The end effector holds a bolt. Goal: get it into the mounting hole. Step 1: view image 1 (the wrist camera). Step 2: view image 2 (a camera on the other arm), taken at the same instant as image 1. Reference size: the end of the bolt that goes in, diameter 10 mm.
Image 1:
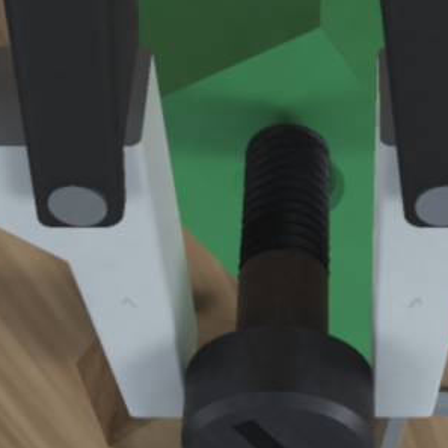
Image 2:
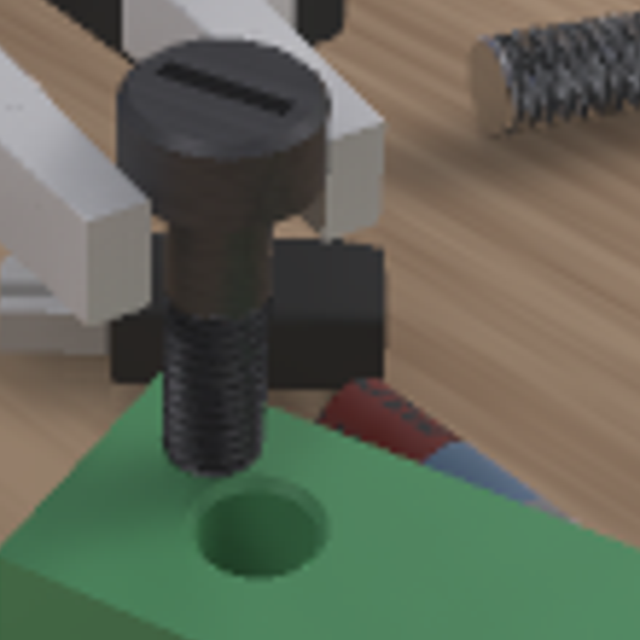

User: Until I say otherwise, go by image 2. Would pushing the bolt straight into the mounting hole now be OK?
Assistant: No. Shift the bolt 4.5 mm right and 7.4 mm towards the camera. Then slide it straight in.
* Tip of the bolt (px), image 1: (288, 152)
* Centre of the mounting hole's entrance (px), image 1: (288, 185)
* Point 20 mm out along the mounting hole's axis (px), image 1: (284, 315)
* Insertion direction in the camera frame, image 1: [0.00, -0.83, 0.55]
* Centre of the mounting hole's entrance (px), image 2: (257, 525)
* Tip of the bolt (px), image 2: (213, 446)
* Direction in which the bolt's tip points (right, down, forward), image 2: [-0.05, 0.89, 0.45]
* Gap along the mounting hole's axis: 3.0 mm
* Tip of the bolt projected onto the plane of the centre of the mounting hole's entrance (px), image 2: (212, 469)
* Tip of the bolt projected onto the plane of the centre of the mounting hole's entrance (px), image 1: (288, 133)
